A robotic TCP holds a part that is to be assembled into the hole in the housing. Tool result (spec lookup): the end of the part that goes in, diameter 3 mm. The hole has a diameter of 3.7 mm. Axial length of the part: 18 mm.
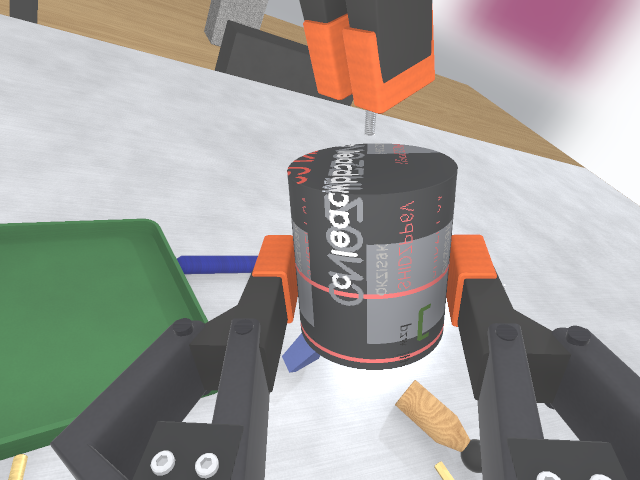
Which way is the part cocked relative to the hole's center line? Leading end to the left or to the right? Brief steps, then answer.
Leading end at (369, 134)
10 mm back along its center line: (372, 97)
If it were straight, that would be at (369, 96)
The difference has a component of 2.8 px to the right
At about 3.8 px/mm, that's 2.8 / 3.8 = 0.7 mm
Its tail end leans asin(0.7 / 10) = 4° that way, so its leading end points to the left
=> Left
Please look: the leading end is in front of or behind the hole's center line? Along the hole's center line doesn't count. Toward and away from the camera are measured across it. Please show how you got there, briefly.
Leading end at (369, 134), hole at (348, 167)
Gap along the axis ≈ 7.8 mm
Pushed straight in, it lands at (369, 161)
Its miss has a component of 5.5 px away from the viewer
Scale that way ≈ 1.07 px/mm
Offset = 5.5 / 1.07 = 5.1 mm
=> Behind
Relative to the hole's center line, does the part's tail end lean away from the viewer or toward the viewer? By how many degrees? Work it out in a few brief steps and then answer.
If it were straight, the part would be seen about 77° from end-on
It's seen about 71° from end-on
Its tail end leans 77 - 71 = 6° toward the viewer, so its leading end points away from the viewer
=> 6 degrees toward
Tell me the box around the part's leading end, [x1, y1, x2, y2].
[363, 132, 374, 136]
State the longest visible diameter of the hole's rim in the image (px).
13
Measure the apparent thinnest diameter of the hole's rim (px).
4
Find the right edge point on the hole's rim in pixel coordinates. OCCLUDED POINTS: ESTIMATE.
(355, 167)
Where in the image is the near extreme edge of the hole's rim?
(348, 169)
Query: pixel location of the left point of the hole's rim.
(341, 167)
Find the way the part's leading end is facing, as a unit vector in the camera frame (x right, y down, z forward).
[-0.01, 0.84, 0.54]
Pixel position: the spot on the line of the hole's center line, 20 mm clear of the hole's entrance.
(346, 92)
